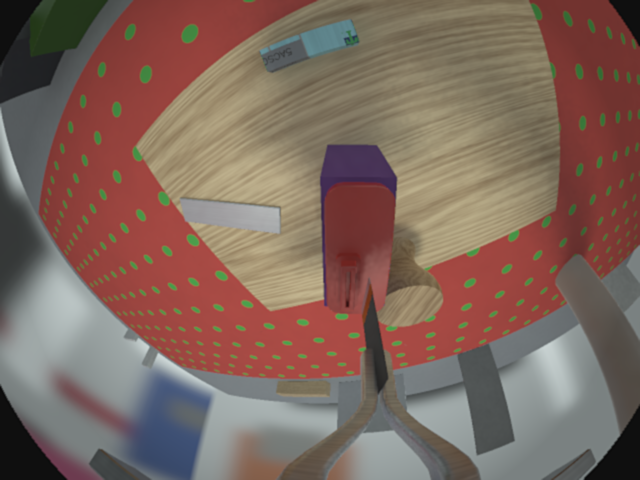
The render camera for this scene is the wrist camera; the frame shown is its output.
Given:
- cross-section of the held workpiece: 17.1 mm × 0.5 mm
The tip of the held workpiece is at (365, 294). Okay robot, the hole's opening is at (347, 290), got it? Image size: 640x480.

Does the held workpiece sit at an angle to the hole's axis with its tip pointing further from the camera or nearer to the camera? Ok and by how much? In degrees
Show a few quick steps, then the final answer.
Tip at (365, 294)
30 mm back along its center line: (374, 355)
If it were straight, that would be at (372, 353)
The difference has a component of 3.0 px further from the camera
At about 1.88 px/mm, that's 3.0 / 1.88 = 1.6 mm
Its back end leans asin(1.6 / 30) = 3° that way, so its tip points nearer to the camera
=> nearer, 3°

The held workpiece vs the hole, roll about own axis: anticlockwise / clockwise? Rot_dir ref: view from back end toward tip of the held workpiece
clockwise

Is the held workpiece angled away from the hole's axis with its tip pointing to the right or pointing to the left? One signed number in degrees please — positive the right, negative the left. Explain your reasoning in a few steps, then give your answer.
Tip at (365, 294)
30 mm back along its center line: (374, 355)
If it were straight, that would be at (372, 353)
The difference has a component of 2.1 px to the right
At about 3.32 px/mm, that's 2.1 / 3.32 = 0.6 mm
Its back end leans asin(0.6 / 30) = 1° that way, so its tip points to the left
=> -1

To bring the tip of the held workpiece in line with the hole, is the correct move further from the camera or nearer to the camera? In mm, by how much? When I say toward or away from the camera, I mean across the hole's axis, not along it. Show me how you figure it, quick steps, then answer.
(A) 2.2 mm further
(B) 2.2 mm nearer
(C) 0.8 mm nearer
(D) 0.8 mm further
Tip at (365, 294), hole at (347, 290)
Gap along the axis ≈ 0.6 mm
Pushed straight in, it lands at (365, 293)
Its miss has a component of 4.2 px further from the camera
Scale that way ≈ 1.95 px/mm
Offset = 4.2 / 1.95 = 2.2 mm
=> B
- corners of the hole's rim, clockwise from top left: (346, 271), (350, 271), (349, 307), (345, 307)
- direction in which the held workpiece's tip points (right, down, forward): [0.04, -0.39, 0.92]
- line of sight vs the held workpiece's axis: 41°
